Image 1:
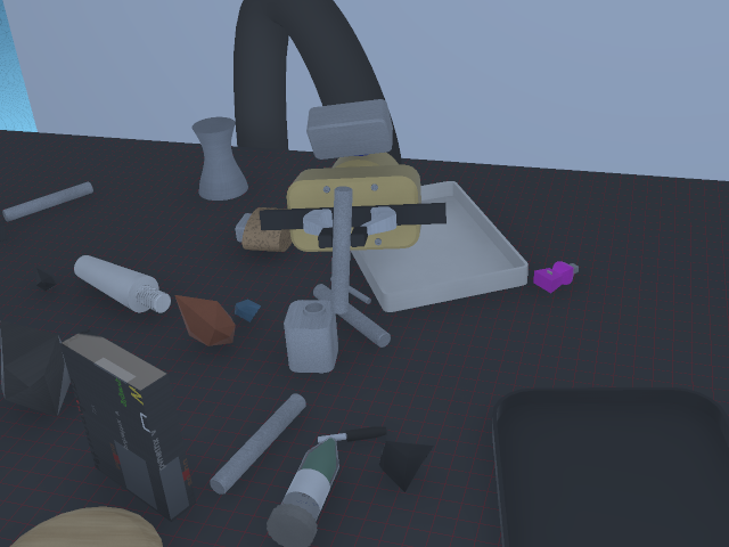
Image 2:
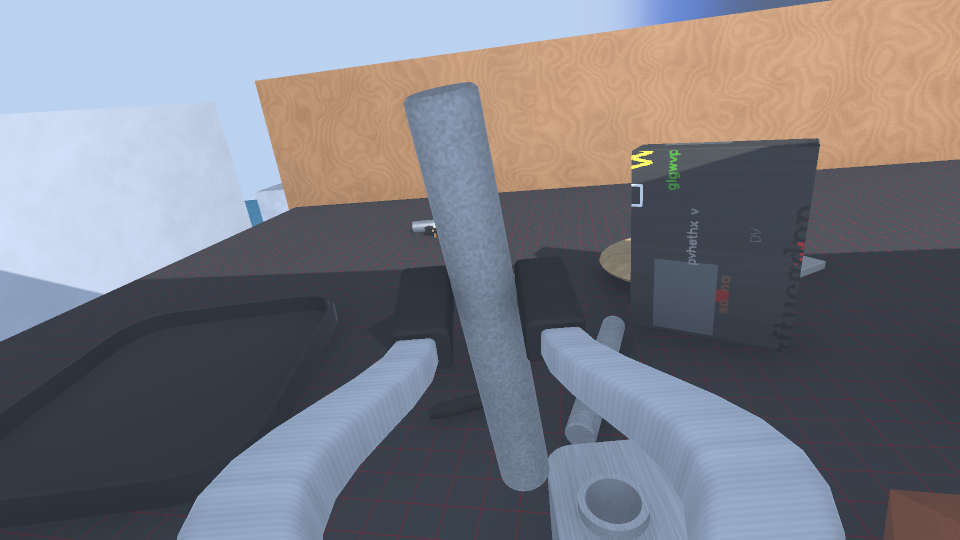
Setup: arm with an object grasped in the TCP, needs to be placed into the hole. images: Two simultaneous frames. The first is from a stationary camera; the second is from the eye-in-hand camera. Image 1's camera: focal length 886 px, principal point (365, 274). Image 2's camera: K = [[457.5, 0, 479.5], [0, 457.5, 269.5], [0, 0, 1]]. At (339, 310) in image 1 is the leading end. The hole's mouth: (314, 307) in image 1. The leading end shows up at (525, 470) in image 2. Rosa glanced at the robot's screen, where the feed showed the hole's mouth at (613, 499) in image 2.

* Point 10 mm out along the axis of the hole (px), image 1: (312, 295)
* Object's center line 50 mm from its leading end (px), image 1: (341, 242)
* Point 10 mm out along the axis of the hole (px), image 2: (612, 465)
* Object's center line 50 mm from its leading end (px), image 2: (485, 294)
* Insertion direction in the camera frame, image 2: [0.11, 0.93, 0.36]
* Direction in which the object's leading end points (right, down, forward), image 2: [0.20, 0.87, 0.46]
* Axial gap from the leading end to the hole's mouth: 2.9 mm
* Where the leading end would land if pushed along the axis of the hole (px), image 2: (526, 480)
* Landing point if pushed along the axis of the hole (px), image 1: (339, 314)

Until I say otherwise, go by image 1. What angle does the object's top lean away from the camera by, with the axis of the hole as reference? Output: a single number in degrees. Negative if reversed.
6

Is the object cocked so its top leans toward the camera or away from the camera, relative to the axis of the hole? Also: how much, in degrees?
Away, 6°

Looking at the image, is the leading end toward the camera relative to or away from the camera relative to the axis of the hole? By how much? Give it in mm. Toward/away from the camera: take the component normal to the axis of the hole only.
Toward, 11.2 mm

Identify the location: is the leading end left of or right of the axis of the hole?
Right

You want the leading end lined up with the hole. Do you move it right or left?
Left

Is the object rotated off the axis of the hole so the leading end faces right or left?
Left

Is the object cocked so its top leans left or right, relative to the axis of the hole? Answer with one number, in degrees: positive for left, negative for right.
-6
